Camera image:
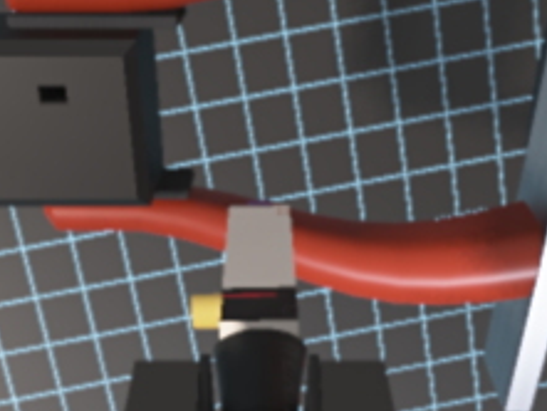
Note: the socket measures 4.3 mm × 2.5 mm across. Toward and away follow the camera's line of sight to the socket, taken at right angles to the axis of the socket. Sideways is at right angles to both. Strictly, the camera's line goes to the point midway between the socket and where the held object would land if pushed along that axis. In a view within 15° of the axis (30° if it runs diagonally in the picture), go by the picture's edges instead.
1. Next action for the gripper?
Shift the held fitting 36.2 mm left and 3.0 mm toward the camera. Then guide it straight in.
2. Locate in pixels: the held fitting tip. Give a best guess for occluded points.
(259, 203)
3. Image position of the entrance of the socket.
(53, 94)
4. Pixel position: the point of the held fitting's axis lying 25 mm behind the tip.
(260, 269)
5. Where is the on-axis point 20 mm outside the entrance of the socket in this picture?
(22, 133)
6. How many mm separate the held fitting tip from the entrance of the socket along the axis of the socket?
2.6 mm
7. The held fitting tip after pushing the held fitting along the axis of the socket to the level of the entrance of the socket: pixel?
(259, 197)
